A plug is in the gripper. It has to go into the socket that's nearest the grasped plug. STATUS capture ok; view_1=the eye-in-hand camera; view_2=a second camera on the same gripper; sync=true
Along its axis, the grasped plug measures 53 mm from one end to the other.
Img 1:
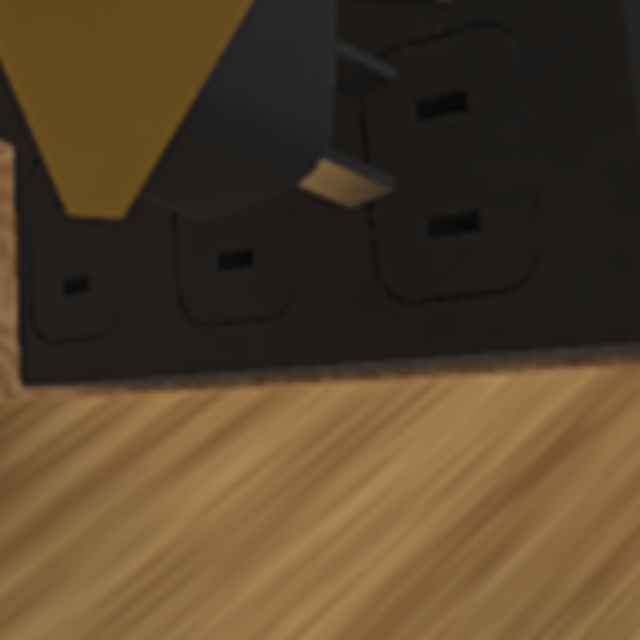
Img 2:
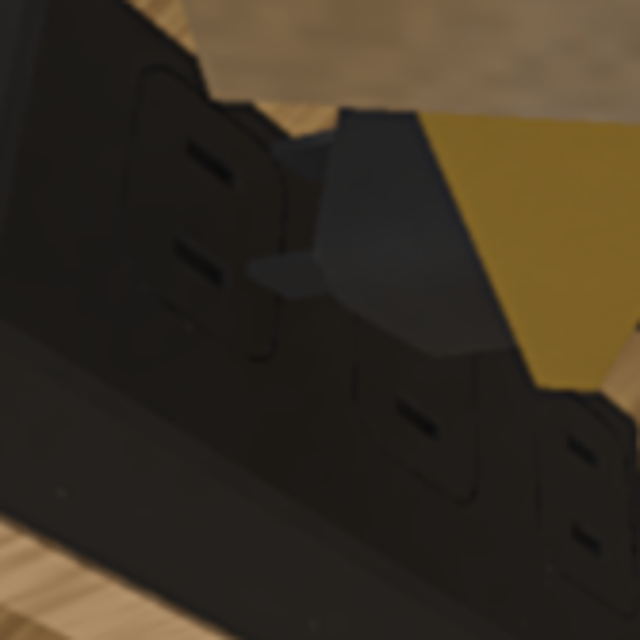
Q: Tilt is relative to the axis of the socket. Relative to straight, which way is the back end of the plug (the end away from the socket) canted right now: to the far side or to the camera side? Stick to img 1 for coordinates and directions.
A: Far side
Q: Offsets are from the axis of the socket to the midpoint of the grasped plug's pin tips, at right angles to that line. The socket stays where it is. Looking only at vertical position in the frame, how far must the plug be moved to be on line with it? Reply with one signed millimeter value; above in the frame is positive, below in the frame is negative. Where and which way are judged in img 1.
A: -2.0 mm
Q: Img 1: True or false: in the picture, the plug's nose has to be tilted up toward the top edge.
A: True
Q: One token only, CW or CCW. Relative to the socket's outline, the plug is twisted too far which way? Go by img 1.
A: CCW
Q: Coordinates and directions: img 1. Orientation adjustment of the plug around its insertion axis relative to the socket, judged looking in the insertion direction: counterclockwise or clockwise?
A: clockwise
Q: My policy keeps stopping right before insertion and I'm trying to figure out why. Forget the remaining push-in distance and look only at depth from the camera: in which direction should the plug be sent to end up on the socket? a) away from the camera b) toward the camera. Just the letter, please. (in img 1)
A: b
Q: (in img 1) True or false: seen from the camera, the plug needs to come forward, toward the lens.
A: True
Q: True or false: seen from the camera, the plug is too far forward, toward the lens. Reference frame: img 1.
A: False
